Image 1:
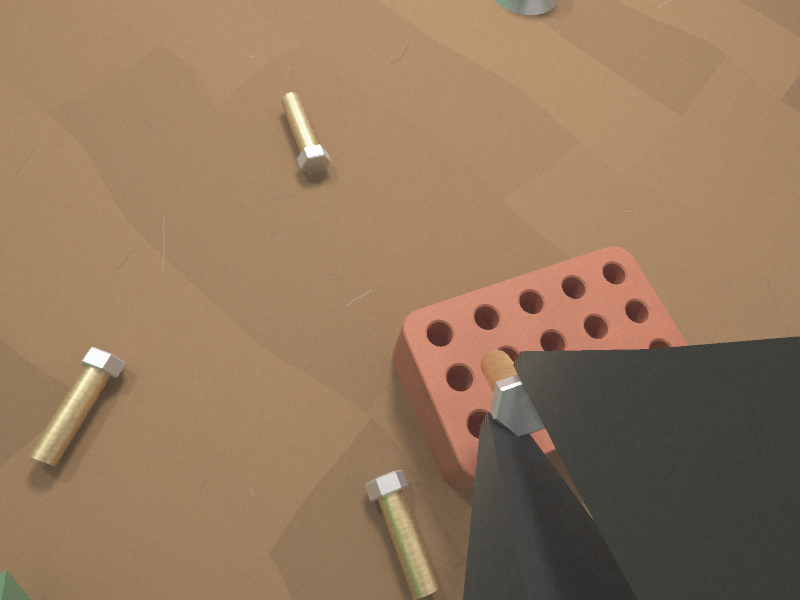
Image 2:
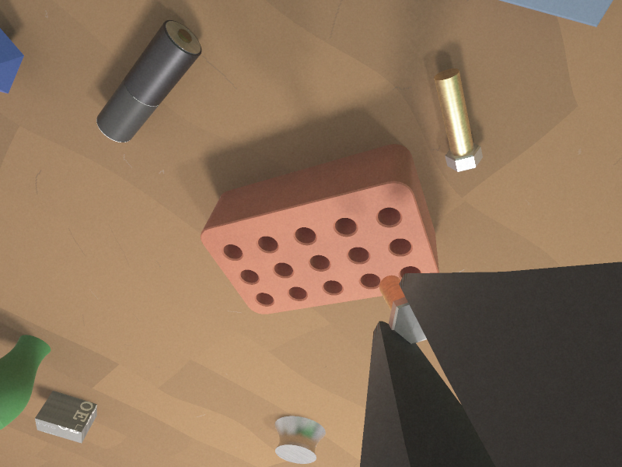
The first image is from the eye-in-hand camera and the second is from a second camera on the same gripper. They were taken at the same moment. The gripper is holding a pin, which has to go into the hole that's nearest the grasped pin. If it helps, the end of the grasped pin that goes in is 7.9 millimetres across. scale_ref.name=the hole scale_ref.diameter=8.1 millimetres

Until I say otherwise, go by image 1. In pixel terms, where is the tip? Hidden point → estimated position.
(495, 364)
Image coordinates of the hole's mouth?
(460, 377)
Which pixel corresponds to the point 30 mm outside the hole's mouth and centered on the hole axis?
(488, 343)
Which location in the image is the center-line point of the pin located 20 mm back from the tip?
(510, 387)
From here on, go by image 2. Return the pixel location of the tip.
(391, 286)
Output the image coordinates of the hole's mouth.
(400, 247)
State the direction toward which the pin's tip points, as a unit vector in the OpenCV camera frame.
[0.01, -0.14, 0.99]
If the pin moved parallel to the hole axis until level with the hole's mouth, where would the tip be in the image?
(392, 239)
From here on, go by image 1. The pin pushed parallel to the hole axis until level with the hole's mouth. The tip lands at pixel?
(472, 389)
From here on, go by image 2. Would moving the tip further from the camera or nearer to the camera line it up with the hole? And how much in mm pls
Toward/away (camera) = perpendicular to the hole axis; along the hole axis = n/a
3.8 mm further
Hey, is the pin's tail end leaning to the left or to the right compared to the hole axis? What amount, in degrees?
11° right
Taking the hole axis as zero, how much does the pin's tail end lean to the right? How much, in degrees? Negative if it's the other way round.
11
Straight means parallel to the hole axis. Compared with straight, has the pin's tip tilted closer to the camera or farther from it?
Farther from the camera.
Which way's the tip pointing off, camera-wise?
Away from the camera.
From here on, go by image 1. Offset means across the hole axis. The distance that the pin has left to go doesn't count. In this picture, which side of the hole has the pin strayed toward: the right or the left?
It has strayed toward the right.
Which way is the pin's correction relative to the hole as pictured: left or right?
Left
